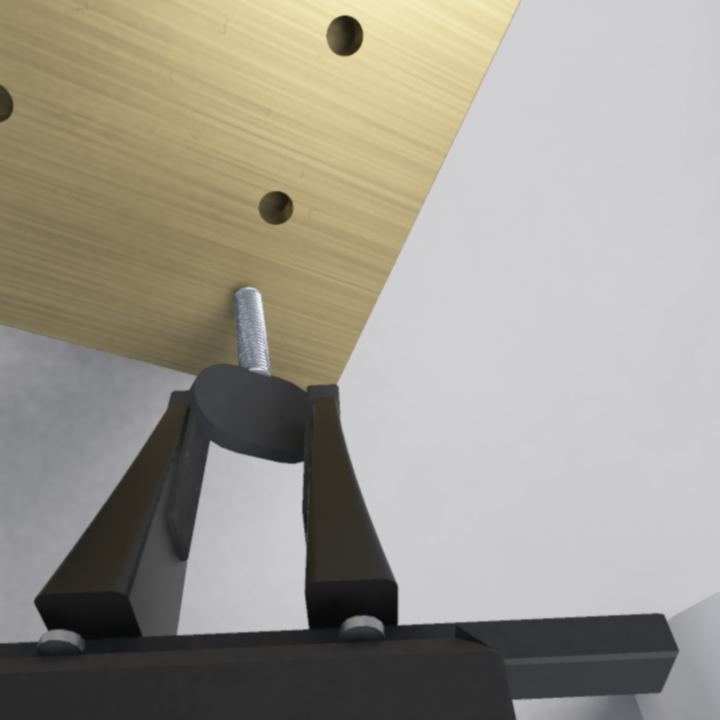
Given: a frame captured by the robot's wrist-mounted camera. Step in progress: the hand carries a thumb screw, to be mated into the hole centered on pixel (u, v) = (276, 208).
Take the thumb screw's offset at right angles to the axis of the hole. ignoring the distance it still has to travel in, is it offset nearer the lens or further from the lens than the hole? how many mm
further from the lens, 16 mm

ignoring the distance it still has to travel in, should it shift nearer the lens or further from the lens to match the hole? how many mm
nearer the lens, 16 mm

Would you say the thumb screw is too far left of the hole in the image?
Yes

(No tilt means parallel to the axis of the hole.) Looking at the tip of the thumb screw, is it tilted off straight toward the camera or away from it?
Toward

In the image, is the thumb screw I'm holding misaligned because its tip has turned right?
Yes
